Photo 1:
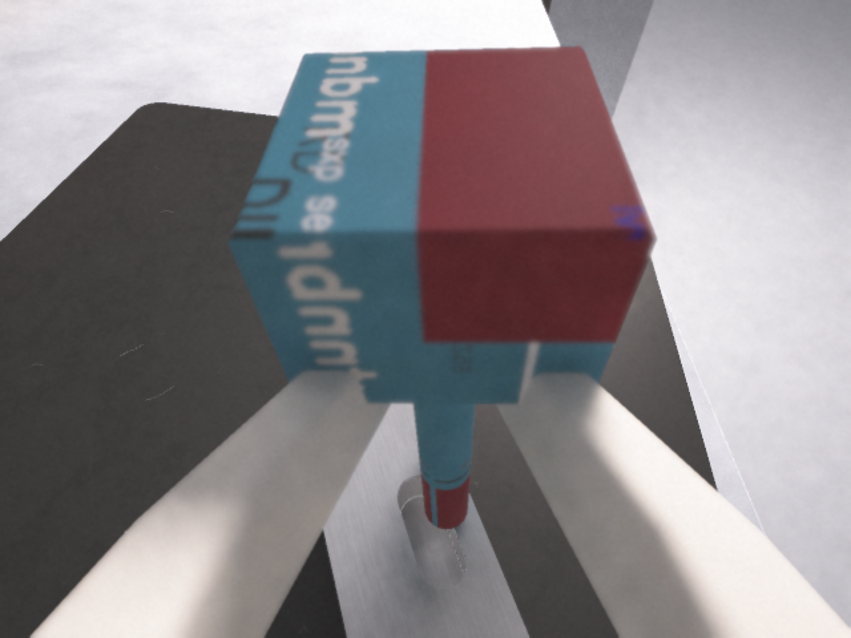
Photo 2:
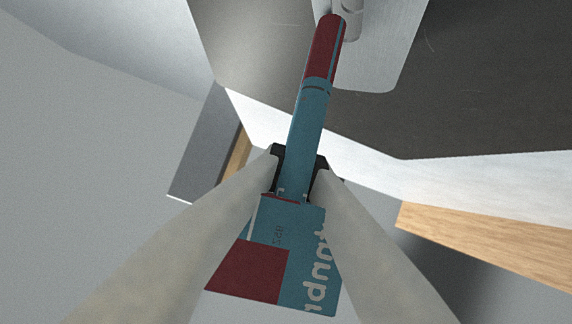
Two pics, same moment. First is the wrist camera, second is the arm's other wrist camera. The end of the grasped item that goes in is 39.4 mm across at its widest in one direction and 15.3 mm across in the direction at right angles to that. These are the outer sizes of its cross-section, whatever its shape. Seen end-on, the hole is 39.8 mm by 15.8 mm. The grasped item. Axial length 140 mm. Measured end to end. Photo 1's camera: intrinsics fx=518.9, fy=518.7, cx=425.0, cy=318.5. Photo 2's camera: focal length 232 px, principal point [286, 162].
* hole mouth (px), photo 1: [430, 528]
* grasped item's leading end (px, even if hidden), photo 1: [446, 475]
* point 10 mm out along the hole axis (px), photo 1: [429, 518]
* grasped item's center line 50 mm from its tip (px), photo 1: [445, 406]
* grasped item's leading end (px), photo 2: [326, 37]
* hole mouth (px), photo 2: [347, 16]
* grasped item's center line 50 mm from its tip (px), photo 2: [307, 116]
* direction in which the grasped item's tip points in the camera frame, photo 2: [0.24, -0.96, 0.12]
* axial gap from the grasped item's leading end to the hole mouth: 0.02 cm
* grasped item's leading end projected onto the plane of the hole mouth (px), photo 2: [326, 36]
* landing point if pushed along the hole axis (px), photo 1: [446, 475]

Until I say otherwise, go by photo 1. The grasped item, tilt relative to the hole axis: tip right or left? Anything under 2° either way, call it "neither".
neither

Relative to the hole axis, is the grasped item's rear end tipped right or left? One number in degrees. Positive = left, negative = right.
0

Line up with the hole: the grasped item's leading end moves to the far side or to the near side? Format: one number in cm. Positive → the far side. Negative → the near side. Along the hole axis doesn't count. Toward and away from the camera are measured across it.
-1.87

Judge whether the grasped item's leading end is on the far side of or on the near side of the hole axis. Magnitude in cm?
far side, 1.87 cm

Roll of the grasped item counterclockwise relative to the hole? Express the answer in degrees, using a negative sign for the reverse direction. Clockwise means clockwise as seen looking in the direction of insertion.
-21

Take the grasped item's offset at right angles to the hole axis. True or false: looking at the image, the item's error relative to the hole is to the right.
True

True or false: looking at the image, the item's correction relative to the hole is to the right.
False

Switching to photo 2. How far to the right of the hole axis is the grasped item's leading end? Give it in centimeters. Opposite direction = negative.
-0.81

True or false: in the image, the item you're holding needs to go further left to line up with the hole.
False

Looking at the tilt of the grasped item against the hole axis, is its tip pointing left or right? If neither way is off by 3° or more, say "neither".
neither
